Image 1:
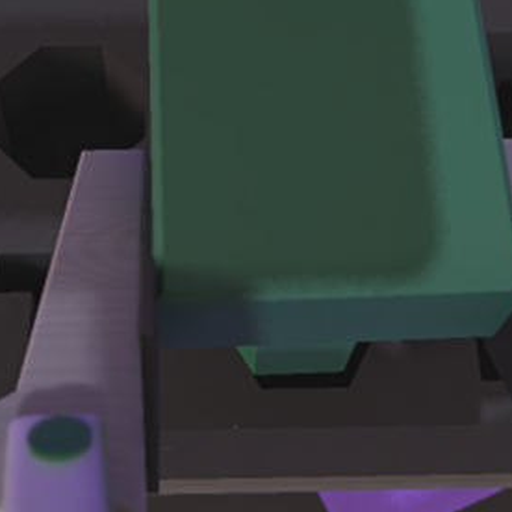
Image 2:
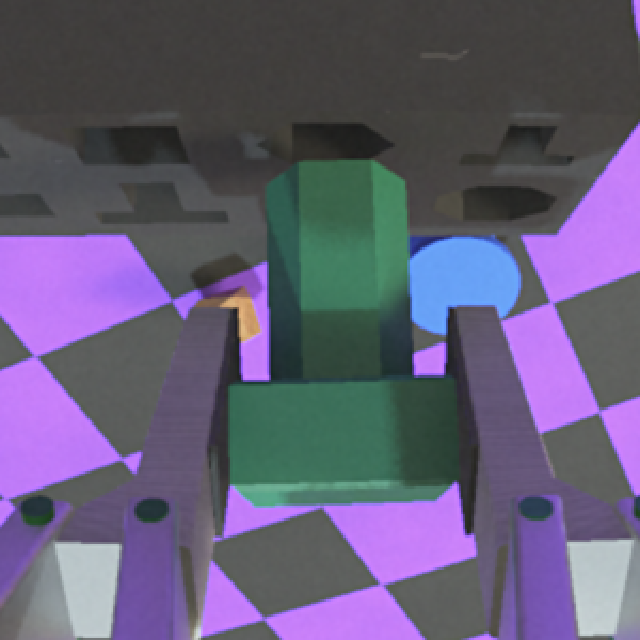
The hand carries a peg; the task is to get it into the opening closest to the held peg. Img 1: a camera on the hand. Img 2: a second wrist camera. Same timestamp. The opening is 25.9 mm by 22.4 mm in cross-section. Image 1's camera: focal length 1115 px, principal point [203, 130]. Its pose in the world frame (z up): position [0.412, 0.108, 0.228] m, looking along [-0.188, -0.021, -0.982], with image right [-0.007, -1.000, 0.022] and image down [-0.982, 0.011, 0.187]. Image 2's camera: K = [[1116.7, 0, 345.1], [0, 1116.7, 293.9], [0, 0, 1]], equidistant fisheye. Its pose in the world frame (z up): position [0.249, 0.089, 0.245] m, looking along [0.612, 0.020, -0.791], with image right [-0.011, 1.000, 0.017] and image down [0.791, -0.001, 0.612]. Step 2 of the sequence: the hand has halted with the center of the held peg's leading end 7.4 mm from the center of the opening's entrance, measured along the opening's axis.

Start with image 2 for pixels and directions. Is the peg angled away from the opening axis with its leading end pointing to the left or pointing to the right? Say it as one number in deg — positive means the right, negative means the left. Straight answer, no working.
-1.5
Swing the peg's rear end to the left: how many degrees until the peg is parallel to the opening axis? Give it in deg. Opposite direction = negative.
1.5
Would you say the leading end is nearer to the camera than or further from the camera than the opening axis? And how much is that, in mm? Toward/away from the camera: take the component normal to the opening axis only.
0.1 mm further
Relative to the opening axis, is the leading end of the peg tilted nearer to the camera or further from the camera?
Further
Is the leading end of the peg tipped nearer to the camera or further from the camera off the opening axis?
Further
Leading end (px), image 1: [292, 298]
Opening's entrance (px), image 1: [300, 316]
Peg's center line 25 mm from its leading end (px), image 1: [304, 237]
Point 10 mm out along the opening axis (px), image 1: [306, 292]
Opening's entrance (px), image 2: [325, 145]
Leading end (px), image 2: [335, 183]
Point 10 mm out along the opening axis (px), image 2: [325, 196]
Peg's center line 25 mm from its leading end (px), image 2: [339, 316]
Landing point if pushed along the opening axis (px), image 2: [335, 145]
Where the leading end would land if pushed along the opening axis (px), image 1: [288, 315]
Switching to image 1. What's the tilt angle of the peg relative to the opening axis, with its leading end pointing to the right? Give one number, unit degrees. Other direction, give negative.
0.6
